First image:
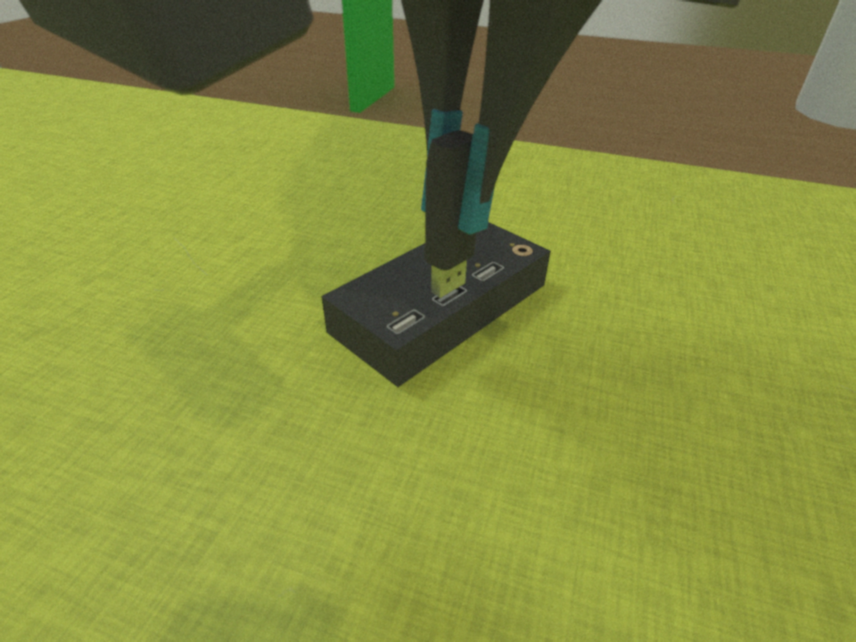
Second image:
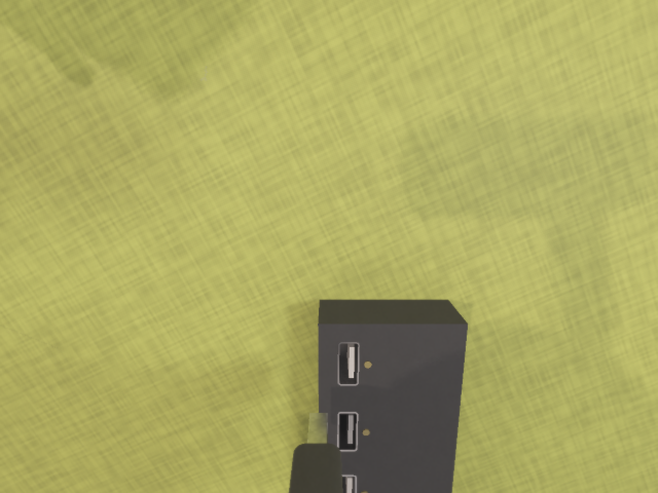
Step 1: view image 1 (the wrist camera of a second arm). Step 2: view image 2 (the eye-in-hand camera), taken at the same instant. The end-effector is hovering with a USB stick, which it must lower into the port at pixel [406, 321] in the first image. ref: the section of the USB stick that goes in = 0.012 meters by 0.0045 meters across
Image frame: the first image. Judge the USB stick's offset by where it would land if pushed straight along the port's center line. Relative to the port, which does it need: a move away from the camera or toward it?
toward
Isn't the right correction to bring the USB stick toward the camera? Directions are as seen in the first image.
Yes
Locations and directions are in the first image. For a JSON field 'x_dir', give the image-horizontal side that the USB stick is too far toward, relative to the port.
right
